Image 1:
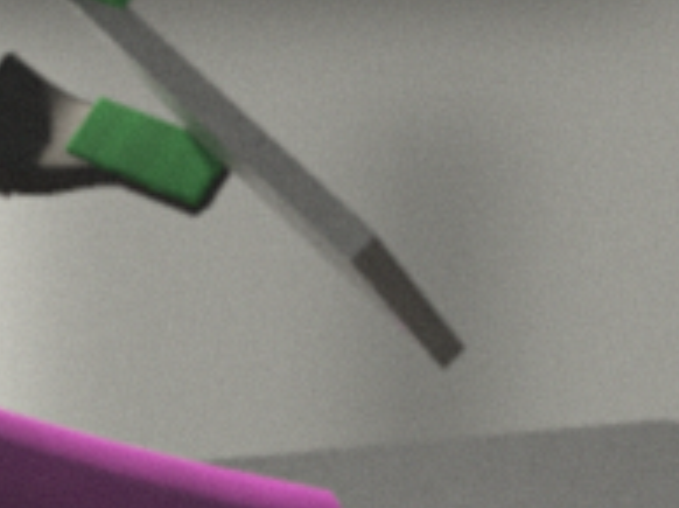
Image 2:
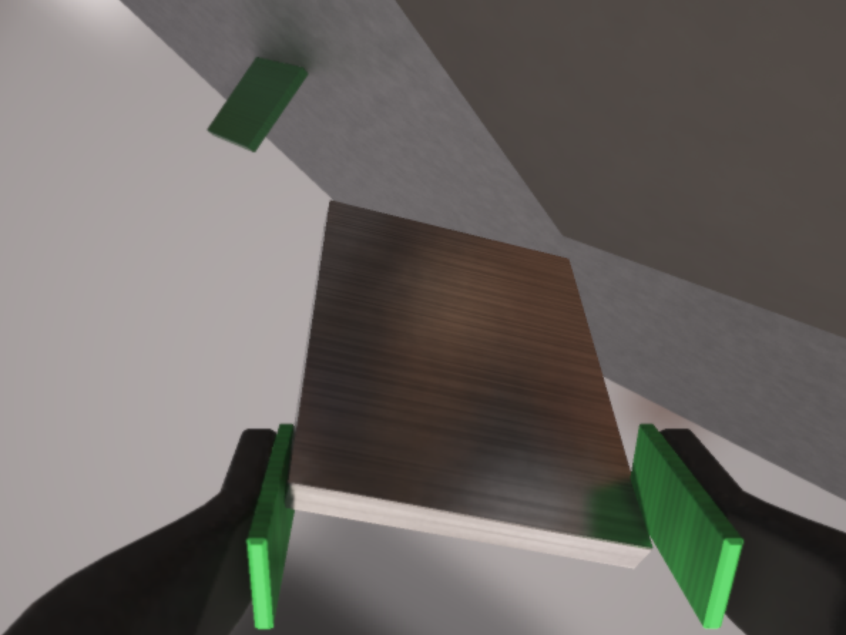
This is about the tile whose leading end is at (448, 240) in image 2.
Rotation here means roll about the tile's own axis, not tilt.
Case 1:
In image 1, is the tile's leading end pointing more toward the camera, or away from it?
Toward

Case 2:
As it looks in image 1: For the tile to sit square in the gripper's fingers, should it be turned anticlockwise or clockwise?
Clockwise
